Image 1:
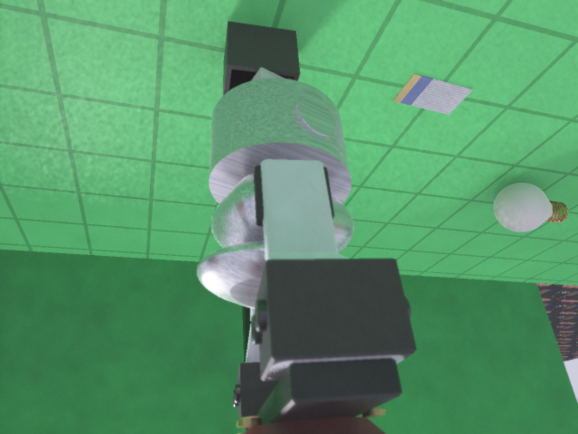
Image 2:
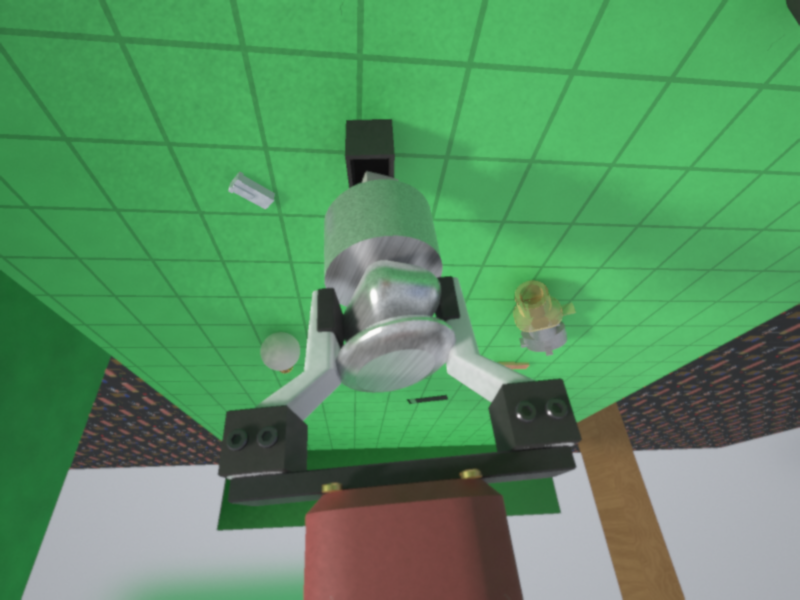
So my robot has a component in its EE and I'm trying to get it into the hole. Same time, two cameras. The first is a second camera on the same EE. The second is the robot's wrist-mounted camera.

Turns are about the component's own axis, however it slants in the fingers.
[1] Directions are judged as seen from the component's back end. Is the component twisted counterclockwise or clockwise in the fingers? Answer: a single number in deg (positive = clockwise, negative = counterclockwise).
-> 24
